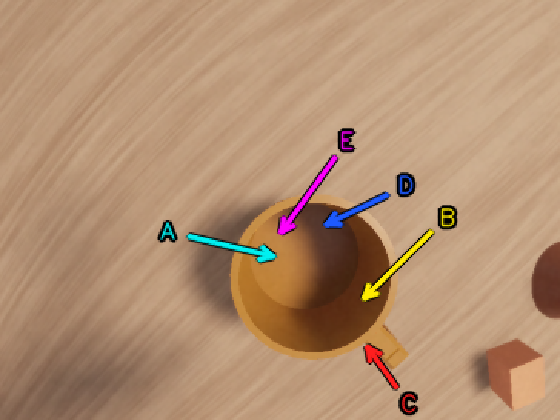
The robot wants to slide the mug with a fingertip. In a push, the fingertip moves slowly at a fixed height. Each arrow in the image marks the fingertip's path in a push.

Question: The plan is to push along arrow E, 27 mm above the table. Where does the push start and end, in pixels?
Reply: From (334, 157) to (281, 232)

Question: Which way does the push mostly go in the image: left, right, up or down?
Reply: down

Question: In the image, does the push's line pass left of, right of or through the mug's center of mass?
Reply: Left of it

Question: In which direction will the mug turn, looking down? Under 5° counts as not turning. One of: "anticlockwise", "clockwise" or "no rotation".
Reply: anticlockwise
